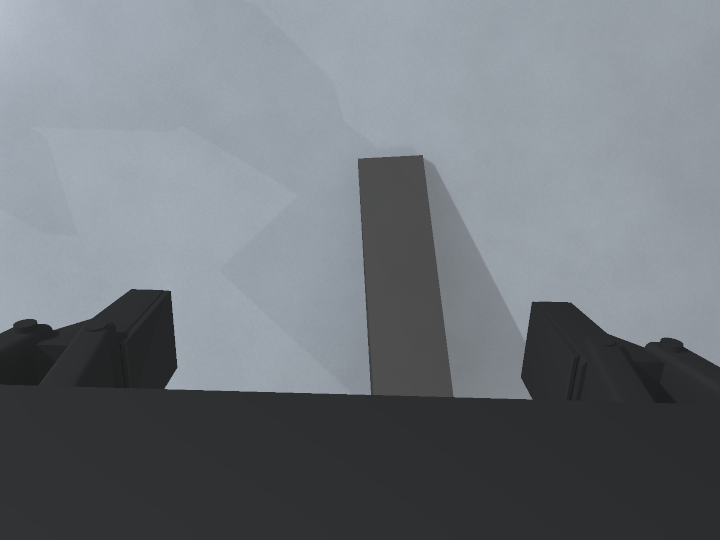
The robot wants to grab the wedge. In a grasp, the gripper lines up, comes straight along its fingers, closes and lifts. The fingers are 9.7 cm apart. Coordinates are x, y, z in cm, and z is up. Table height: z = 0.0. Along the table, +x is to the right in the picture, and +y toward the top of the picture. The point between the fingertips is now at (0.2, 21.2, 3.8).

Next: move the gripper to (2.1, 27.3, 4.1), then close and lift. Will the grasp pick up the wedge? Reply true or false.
false
